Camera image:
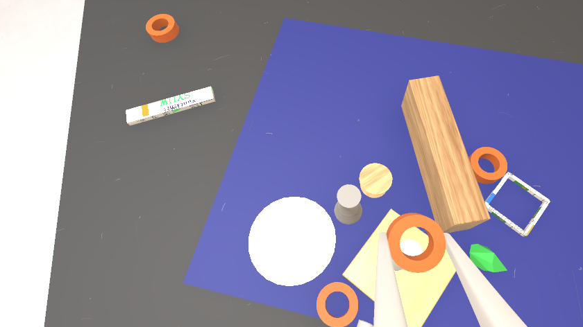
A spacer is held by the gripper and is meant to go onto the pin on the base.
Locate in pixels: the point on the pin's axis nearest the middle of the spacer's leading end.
(415, 249)

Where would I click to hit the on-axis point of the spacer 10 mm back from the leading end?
(416, 243)

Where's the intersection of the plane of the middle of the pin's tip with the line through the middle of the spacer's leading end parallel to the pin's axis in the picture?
(407, 243)

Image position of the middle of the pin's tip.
(410, 252)

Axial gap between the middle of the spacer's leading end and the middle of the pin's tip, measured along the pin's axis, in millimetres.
Unclear when looking along the axis: about 0 to 18 mm. A look from the side would settle it.

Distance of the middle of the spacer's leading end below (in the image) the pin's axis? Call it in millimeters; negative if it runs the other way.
-5.3

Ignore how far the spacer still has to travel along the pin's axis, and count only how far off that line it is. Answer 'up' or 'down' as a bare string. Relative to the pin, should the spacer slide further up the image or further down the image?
down

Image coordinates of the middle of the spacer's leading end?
(412, 239)

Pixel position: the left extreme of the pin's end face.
(397, 252)

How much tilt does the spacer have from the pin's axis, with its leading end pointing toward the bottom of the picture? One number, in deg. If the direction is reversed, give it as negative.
-19

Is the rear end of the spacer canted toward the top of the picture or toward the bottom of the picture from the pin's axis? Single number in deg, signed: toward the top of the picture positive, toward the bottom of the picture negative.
-19
